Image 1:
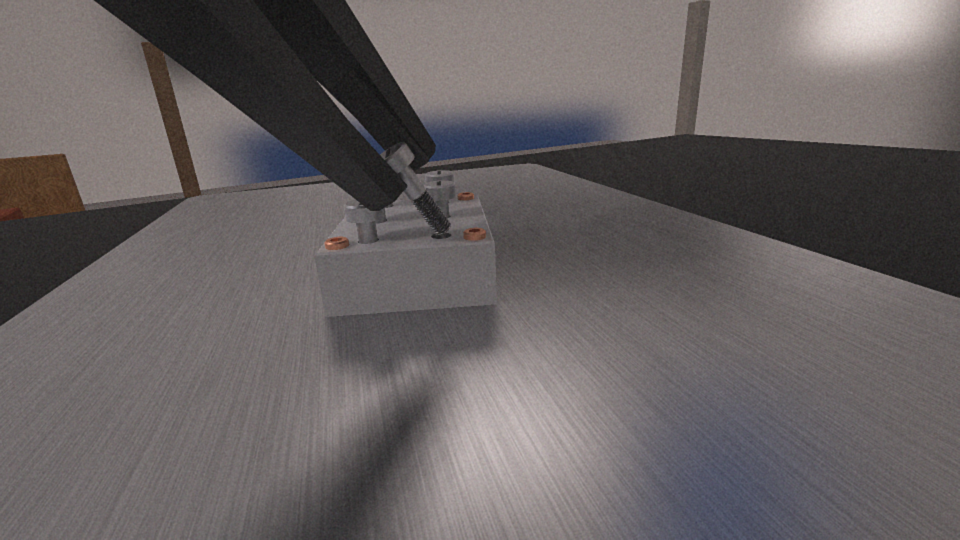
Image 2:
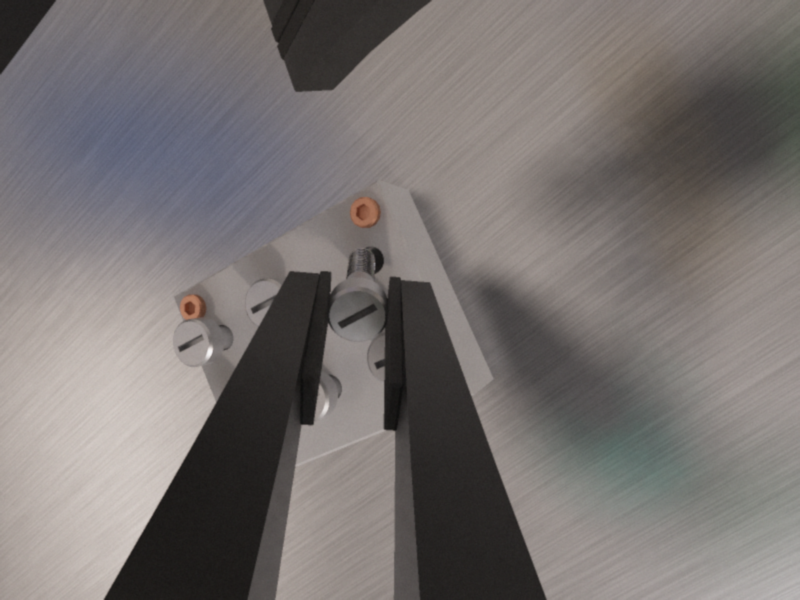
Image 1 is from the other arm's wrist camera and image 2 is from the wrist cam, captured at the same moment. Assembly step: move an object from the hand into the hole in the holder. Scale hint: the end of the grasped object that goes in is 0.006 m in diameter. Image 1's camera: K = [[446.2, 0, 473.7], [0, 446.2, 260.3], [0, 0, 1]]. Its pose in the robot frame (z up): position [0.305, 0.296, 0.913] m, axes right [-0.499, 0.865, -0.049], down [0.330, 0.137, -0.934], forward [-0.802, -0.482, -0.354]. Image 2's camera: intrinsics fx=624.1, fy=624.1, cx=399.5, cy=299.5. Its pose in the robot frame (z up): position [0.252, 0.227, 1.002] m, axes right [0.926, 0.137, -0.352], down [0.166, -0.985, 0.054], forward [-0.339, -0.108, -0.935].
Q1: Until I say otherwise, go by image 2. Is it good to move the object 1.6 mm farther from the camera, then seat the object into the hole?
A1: Not yet. That move goes the wrong way. Swing the object's rear end 21 degrees up in the image and 23 degrees farther from the camera, pivoting on its tip. Shift the object 1.6 mm closer to the camera. Then push it straight in.

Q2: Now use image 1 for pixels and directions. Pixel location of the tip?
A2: (443, 229)

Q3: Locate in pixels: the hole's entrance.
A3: (441, 235)

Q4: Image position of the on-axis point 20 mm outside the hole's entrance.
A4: (436, 170)

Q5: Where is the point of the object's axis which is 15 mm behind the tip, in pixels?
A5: (416, 191)

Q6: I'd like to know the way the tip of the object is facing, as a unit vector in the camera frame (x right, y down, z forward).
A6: [0.51, 0.71, 0.48]

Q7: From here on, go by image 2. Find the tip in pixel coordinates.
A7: (361, 259)

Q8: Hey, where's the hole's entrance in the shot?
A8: (371, 260)

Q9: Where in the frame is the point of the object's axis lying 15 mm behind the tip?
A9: (359, 286)

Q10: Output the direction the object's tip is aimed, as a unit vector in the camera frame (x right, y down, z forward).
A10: [-0.03, -0.42, 0.91]

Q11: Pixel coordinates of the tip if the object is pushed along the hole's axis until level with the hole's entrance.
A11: (364, 259)

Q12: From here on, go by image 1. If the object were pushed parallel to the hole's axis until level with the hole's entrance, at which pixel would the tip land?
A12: (444, 234)
